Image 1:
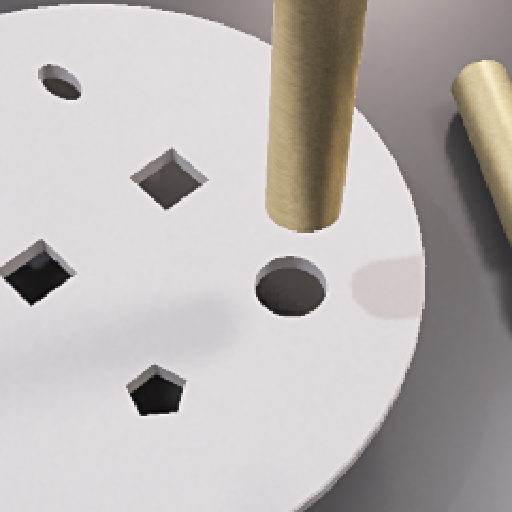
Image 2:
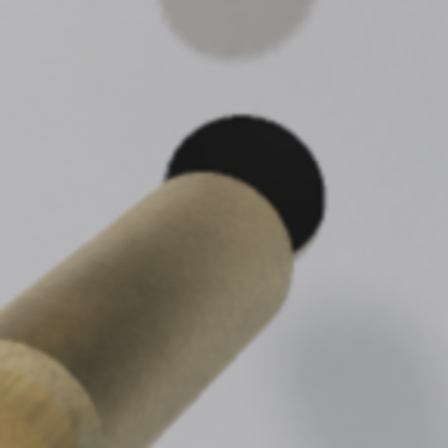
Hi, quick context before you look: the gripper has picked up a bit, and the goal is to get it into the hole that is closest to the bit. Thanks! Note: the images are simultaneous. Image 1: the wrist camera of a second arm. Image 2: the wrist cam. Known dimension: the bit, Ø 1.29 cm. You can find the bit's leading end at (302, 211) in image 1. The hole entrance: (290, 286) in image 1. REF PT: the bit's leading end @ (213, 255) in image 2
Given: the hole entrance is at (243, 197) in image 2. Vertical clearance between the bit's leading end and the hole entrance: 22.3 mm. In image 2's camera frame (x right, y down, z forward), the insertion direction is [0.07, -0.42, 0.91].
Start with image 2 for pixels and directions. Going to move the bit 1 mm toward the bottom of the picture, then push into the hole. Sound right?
No. Tilt the bit's rear end 9.5° to the right, pivoting on its leading end. Then make that move, and push it straight in.
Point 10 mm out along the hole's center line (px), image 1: (293, 254)
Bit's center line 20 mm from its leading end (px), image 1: (311, 112)
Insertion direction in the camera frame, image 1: [-0.01, 0.47, 0.88]
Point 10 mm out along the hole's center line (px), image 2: (230, 227)
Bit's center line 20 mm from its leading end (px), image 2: (133, 328)
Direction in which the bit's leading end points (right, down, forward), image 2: [0.24, -0.40, 0.88]
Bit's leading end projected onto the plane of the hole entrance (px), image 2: (243, 185)
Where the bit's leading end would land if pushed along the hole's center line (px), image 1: (296, 286)
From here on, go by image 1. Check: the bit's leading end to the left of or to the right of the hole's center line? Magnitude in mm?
1 mm right
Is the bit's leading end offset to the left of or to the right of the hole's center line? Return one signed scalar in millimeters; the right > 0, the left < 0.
1
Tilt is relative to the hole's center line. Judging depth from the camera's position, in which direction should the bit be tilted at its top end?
Toward the camera's position
